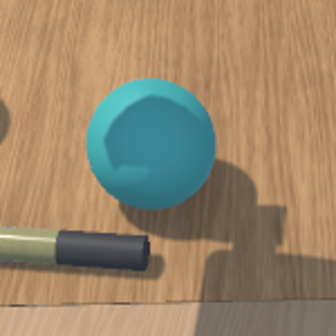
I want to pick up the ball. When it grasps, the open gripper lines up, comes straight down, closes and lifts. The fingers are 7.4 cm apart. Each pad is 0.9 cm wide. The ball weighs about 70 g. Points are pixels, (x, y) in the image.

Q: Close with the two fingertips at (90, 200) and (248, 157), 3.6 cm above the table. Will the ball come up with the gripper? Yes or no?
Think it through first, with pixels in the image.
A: Way in: clear.
The fingers overlap it by 0.7 cm from their tips.
They only catch its edge, so the first finger pushes it aside.
Answer: No
